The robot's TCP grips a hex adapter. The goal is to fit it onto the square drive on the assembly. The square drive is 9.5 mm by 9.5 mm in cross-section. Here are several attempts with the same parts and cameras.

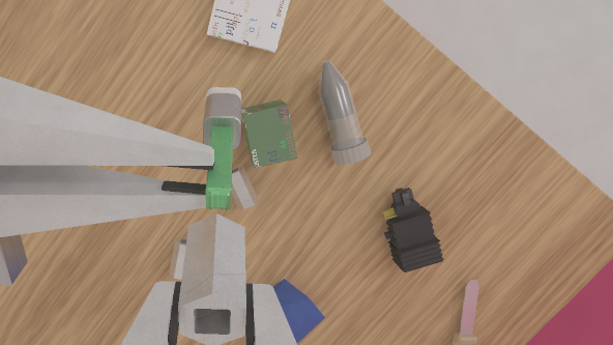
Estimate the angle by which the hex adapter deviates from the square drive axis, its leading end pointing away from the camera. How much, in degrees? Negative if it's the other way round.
0
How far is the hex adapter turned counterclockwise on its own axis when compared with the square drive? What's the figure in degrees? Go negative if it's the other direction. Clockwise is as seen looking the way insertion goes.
0
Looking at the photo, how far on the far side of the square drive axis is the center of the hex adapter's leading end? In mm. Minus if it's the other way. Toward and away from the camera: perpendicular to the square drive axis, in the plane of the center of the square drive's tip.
0

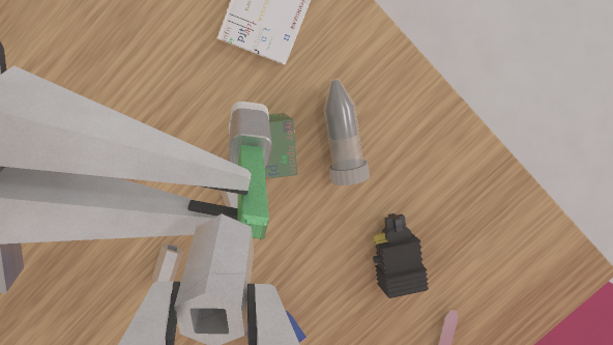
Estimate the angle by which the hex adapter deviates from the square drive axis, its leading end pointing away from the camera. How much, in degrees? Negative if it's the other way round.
1
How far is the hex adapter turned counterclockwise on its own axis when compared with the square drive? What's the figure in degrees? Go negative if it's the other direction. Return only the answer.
14
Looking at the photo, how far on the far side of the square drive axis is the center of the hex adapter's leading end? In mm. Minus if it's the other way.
-1

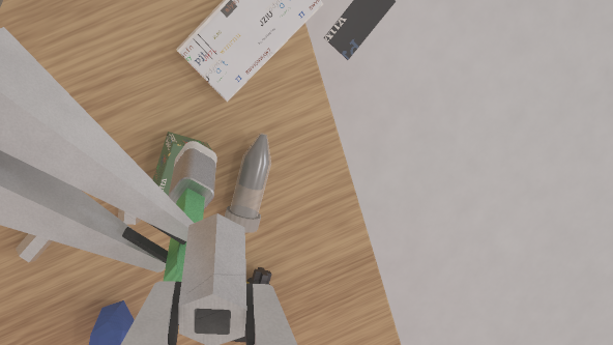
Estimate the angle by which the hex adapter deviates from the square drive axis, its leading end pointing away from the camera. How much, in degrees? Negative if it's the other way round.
0
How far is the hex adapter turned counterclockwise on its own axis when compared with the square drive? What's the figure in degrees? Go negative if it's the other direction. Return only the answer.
32
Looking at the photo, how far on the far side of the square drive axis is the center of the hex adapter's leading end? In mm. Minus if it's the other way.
-22

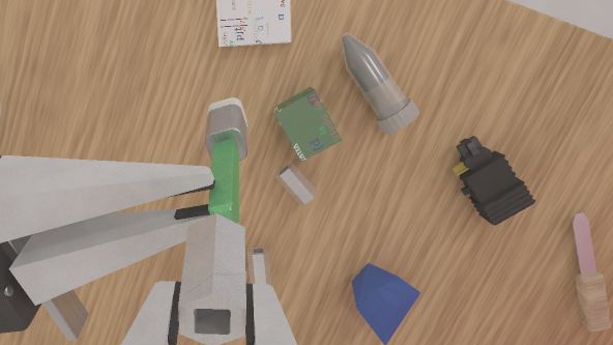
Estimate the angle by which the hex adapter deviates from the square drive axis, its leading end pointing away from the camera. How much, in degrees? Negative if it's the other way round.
0
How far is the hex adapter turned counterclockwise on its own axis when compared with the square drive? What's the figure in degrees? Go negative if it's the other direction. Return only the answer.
-18
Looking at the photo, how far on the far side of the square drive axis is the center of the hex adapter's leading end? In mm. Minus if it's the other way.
-5

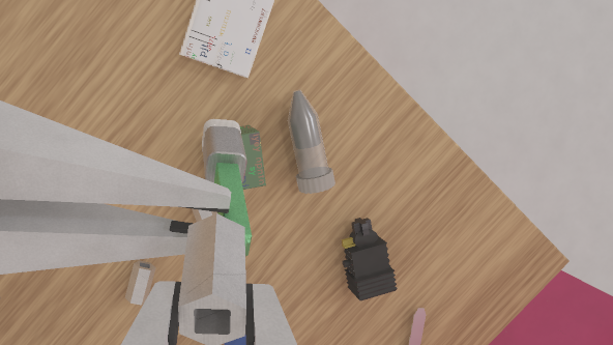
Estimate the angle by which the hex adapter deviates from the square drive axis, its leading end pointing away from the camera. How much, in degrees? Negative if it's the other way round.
-1
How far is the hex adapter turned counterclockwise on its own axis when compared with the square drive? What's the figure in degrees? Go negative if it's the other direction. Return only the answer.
6
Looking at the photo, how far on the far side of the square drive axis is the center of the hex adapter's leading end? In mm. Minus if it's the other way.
-8

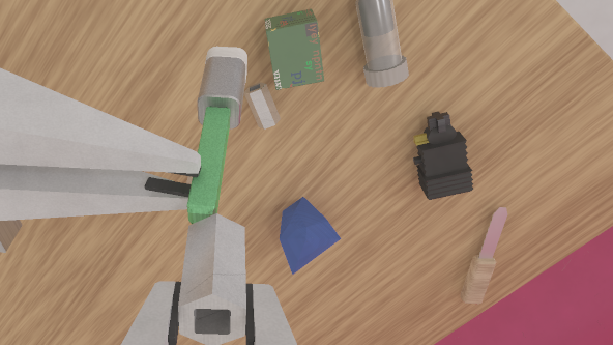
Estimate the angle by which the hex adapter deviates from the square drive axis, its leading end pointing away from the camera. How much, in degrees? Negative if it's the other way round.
16
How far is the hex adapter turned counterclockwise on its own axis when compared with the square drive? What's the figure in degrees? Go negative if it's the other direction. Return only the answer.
0
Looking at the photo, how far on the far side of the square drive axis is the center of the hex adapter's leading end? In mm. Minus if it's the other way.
3

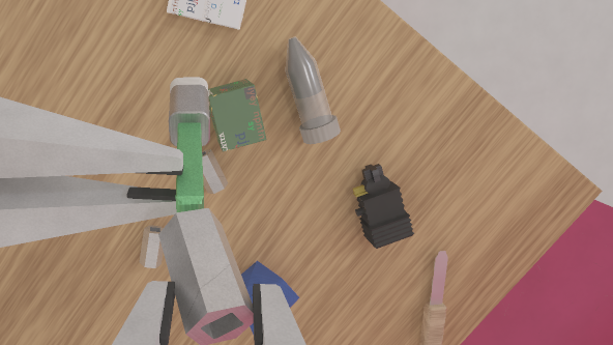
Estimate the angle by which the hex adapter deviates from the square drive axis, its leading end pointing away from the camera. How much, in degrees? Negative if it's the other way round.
-10
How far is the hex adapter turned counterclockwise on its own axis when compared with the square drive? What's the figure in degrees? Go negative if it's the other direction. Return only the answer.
26
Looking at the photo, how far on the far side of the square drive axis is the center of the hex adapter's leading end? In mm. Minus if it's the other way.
0

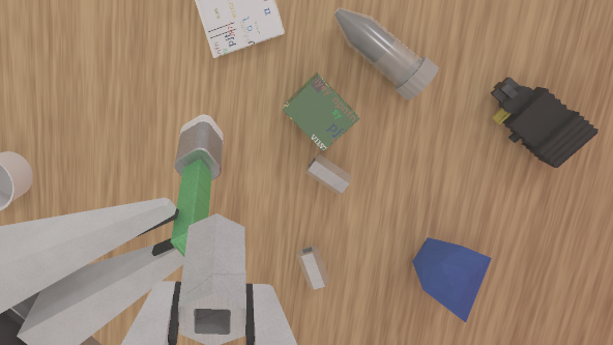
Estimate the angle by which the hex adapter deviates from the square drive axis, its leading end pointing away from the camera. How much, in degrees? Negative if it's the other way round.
0
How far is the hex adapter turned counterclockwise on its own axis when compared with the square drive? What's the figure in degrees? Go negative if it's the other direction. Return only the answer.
-34
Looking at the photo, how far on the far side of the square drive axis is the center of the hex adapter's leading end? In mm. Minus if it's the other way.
-10
